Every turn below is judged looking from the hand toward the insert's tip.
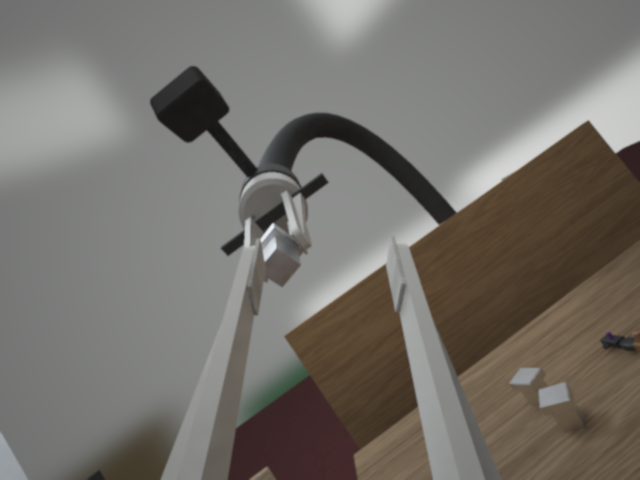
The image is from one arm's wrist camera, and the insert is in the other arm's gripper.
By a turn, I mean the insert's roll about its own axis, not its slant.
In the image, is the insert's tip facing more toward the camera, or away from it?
Toward
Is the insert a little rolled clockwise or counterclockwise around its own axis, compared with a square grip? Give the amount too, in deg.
16° clockwise
